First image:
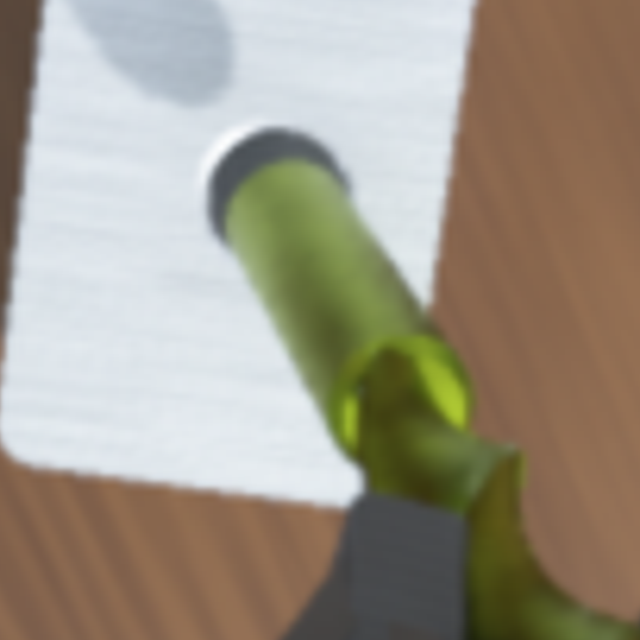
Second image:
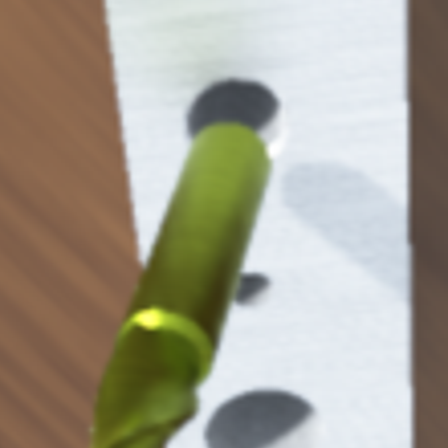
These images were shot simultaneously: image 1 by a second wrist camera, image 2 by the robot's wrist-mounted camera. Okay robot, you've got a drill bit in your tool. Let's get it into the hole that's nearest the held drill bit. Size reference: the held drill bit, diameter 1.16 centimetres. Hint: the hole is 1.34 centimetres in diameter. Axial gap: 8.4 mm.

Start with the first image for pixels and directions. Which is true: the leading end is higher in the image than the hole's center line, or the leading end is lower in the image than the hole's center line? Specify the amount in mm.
0 mm
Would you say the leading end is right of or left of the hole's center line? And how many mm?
right, 1 mm
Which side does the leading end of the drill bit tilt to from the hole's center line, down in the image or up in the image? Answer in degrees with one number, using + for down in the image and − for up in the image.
-8
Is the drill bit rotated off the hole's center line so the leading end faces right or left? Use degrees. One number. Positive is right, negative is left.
-11
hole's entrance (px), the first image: [276, 200]
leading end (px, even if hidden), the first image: [287, 220]
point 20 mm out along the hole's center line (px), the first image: [272, 236]
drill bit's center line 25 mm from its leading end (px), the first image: [342, 311]
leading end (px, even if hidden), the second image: [231, 158]
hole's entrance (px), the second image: [236, 124]
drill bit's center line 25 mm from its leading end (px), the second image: [198, 255]
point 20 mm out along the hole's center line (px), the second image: [245, 210]
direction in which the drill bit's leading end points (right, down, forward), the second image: [0.22, -0.60, 0.77]
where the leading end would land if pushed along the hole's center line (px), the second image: [227, 123]
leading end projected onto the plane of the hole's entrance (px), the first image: [288, 205]
